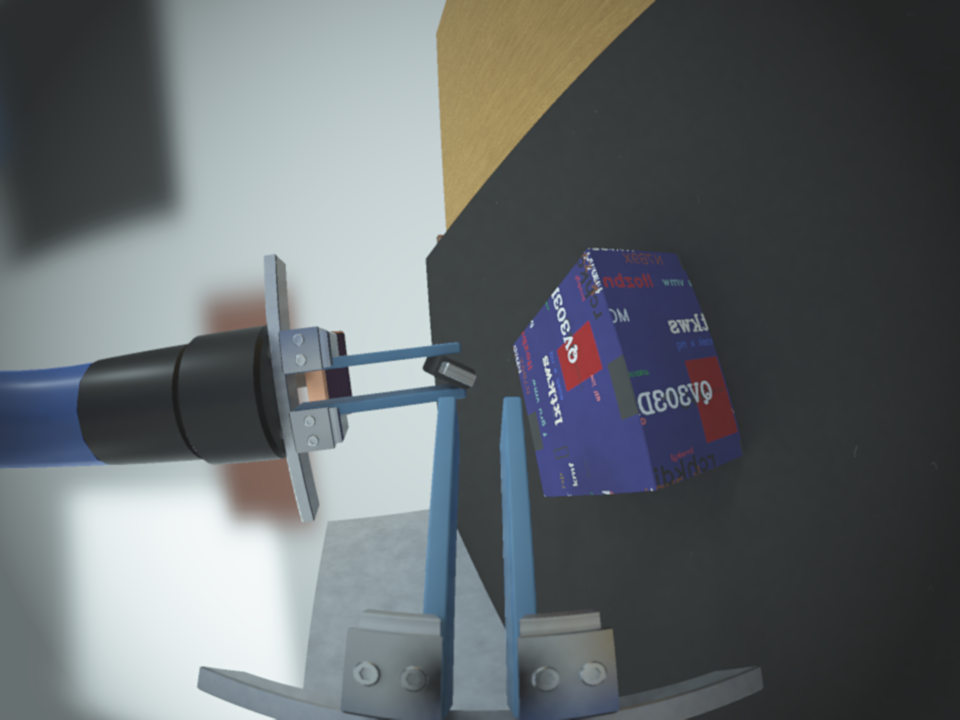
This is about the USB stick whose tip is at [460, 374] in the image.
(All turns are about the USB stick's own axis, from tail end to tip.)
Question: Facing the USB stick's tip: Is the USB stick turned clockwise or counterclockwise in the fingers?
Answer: Clockwise
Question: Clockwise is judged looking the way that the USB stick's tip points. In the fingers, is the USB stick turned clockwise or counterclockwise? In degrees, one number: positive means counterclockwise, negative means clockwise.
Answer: 30.9
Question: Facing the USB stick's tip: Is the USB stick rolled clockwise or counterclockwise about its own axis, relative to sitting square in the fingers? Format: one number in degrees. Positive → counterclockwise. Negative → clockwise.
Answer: -30.9
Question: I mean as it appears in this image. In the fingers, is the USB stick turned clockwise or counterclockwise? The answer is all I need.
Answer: Clockwise
